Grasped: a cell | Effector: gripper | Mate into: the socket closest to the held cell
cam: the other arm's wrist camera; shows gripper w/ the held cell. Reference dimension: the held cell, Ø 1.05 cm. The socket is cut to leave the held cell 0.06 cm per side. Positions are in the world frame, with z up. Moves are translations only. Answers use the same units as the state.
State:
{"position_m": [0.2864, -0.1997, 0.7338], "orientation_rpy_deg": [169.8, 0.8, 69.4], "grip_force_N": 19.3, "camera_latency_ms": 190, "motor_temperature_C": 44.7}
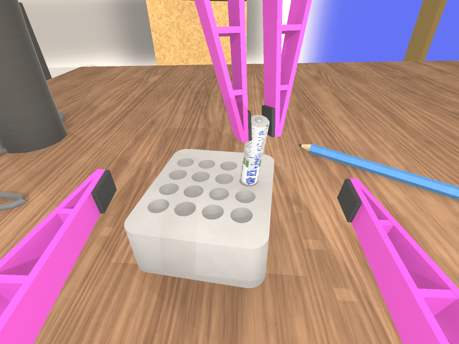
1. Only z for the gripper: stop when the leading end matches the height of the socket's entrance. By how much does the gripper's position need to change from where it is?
[0.0000, 0.0000, -0.0026]
